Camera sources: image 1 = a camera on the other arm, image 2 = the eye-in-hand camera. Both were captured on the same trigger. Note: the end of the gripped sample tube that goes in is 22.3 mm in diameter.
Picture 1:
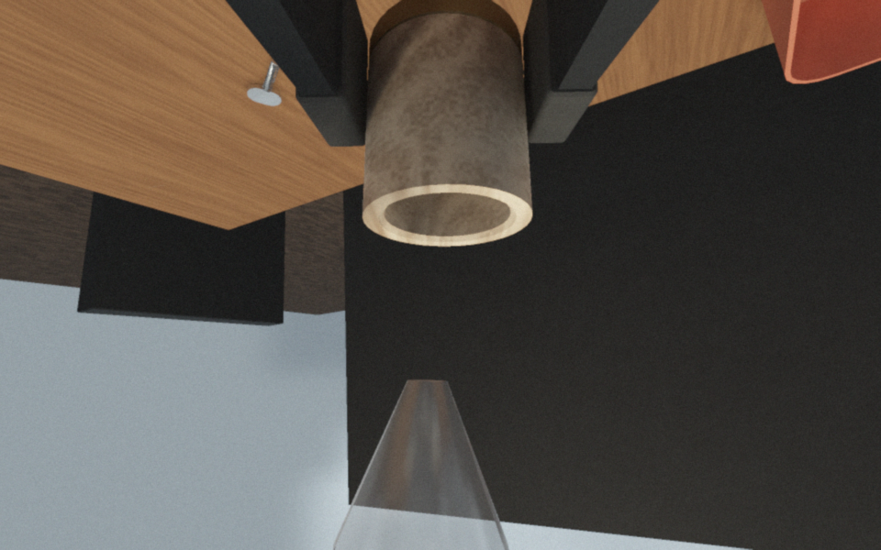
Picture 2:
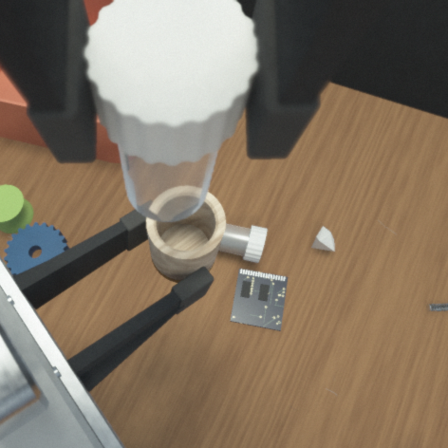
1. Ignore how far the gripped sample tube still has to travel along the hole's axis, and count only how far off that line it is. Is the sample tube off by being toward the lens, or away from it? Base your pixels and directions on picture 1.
Toward the lens, 11 mm.

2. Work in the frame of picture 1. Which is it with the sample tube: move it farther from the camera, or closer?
Move it farther from the camera, 11 mm.

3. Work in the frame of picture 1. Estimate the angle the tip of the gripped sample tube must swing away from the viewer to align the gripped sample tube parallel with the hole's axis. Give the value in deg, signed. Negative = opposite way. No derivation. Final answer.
0

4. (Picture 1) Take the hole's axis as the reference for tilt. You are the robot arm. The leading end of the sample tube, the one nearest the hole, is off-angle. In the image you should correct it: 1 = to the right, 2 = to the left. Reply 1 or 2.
2

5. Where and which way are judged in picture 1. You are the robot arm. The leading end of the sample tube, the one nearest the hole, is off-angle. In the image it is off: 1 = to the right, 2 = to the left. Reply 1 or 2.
1

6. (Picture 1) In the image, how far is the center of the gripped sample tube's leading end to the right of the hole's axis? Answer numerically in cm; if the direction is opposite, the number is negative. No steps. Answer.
-0.3

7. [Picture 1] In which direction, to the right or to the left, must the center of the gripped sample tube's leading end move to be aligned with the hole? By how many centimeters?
Right, 0.3 cm
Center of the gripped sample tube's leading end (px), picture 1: x=427, y=380
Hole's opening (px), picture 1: x=447, y=221
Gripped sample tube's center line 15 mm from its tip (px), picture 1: x=423, y=498
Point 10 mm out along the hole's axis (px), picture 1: x=447, y=274
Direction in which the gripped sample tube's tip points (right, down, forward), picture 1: [0.03, -0.98, 0.22]
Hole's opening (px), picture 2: x=185, y=221
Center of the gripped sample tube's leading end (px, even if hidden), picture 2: x=166, y=213
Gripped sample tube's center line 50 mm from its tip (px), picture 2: x=169, y=112
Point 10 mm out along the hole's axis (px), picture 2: x=186, y=210
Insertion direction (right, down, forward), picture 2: [0.06, 0.26, 0.97]
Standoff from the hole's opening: 2.8 cm
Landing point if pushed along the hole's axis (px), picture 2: x=166, y=244
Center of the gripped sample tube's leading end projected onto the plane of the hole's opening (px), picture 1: x=427, y=196
